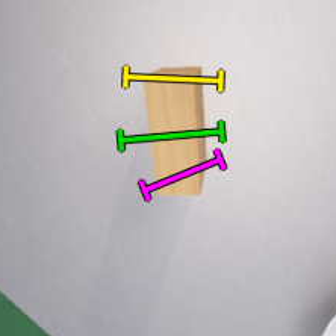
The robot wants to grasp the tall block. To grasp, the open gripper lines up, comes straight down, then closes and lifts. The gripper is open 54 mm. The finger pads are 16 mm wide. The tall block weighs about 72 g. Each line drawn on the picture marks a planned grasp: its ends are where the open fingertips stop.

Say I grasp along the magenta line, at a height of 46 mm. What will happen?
It's held firmly, and lifts cleanly.
